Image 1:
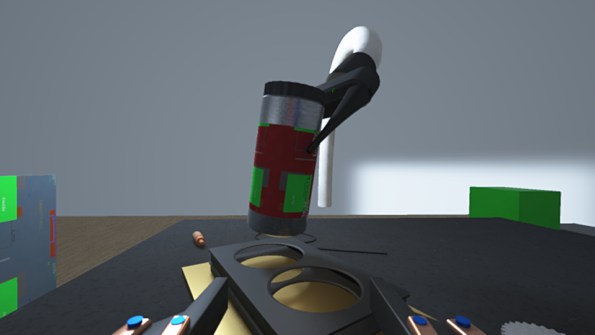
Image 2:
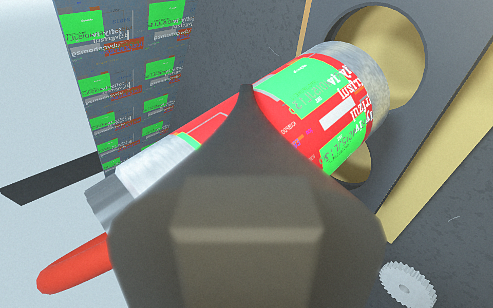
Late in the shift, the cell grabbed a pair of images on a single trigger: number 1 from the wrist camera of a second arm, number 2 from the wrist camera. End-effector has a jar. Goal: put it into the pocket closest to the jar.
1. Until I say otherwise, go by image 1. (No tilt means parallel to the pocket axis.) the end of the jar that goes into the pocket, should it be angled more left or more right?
right

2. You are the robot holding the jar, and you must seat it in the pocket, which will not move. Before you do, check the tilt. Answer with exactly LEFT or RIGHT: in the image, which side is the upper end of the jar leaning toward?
RIGHT

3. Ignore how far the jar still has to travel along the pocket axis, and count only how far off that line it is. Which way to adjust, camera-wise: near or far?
Far.

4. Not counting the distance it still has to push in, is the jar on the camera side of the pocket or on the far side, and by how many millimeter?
On the camera side, 4 mm.

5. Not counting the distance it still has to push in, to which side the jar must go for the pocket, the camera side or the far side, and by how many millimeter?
To the far side, 4 mm.

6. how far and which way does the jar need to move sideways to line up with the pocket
7 mm left

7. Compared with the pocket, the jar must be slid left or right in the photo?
Left

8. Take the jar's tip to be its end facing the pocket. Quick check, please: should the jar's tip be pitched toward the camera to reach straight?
Yes

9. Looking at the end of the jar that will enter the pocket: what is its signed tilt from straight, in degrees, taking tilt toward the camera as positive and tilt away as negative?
-7°
